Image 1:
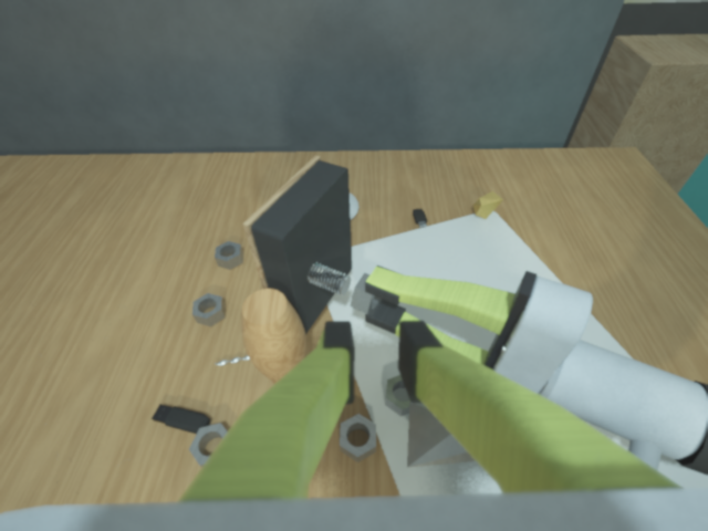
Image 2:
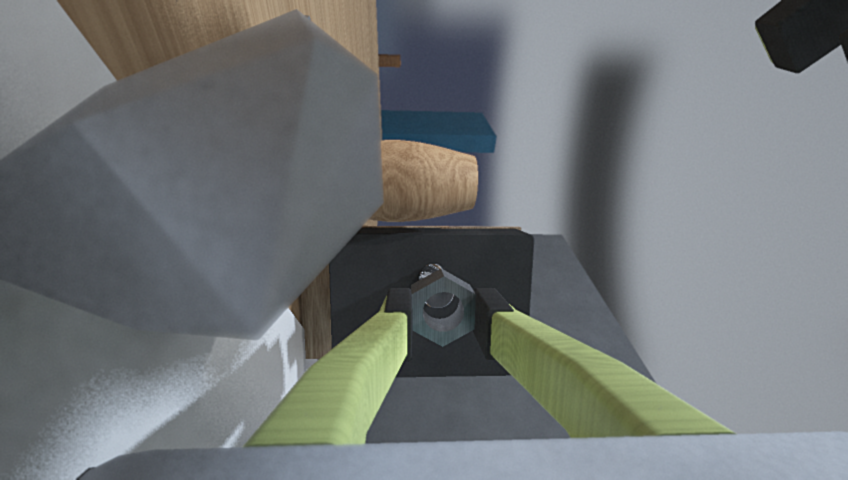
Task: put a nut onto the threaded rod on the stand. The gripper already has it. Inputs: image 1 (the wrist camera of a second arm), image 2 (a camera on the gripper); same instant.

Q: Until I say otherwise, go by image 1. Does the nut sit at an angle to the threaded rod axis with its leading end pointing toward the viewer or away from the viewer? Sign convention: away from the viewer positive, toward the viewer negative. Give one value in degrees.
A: 0
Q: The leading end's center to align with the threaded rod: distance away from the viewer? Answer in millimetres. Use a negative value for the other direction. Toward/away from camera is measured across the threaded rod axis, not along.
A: -0.1
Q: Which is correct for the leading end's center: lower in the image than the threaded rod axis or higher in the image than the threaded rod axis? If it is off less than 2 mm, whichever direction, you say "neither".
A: neither
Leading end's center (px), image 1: [359, 291]
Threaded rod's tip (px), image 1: [346, 286]
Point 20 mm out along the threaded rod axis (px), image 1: [371, 296]
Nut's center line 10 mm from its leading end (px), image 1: [372, 296]
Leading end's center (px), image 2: [440, 300]
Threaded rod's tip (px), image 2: [438, 292]
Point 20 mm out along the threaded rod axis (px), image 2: [442, 307]
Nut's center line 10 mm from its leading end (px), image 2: [442, 308]
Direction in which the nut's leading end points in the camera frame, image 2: [-0.05, -0.15, 0.99]
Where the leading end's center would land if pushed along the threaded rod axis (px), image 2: [438, 293]
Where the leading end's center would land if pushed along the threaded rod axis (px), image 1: [346, 285]
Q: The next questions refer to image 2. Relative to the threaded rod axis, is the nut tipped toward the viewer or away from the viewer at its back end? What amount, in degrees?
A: 0°
